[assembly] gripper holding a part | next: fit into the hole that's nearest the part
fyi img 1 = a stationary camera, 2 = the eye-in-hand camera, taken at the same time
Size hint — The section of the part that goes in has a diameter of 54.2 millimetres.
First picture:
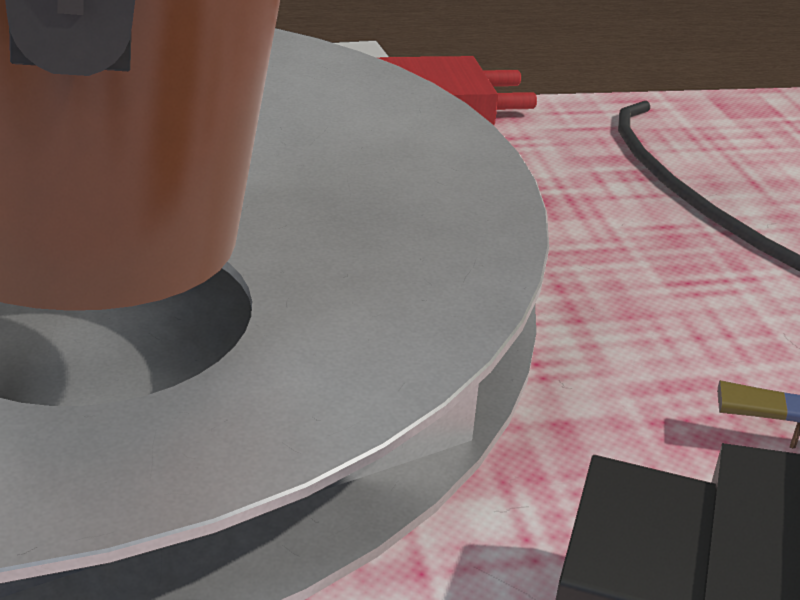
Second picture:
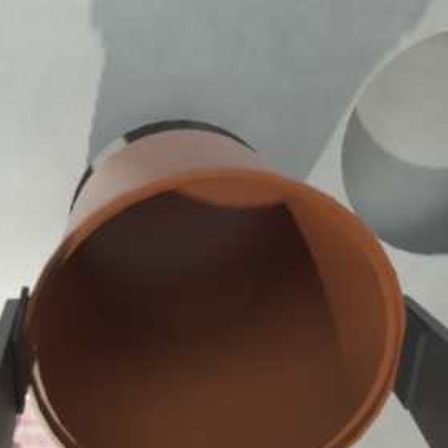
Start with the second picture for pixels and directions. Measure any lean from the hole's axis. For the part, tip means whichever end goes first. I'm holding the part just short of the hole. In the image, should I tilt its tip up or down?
Down
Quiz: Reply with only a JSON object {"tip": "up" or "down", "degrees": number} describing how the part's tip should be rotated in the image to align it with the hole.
{"tip": "down", "degrees": 6}
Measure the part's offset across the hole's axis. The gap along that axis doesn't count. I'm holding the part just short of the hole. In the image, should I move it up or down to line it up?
down
